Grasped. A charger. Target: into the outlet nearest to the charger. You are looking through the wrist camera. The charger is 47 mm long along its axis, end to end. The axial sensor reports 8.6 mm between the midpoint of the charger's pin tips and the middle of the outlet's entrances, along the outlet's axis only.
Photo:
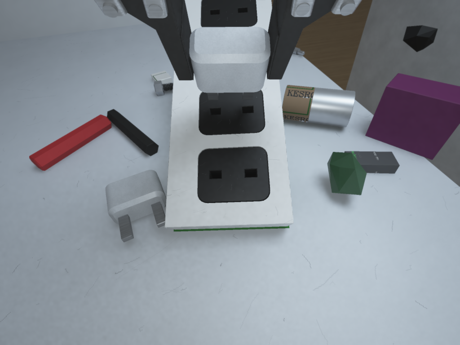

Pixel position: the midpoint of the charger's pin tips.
(230, 97)
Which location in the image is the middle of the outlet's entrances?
(231, 110)
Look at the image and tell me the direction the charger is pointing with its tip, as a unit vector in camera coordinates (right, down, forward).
[0.00, 0.24, 0.97]
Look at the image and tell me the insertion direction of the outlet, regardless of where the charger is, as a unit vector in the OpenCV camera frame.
[0.05, 0.29, 0.95]
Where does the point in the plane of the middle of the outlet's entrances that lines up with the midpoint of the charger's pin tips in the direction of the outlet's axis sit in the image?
(231, 105)
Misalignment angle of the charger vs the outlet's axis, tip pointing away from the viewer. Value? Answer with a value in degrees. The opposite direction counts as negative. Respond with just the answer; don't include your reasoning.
3.4
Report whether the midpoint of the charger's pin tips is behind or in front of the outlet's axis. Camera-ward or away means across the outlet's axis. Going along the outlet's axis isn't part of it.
Behind
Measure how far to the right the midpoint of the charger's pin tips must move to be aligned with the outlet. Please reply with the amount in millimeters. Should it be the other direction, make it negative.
-0.5
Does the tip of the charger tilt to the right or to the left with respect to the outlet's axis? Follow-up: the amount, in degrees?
Left, 3.0 degrees
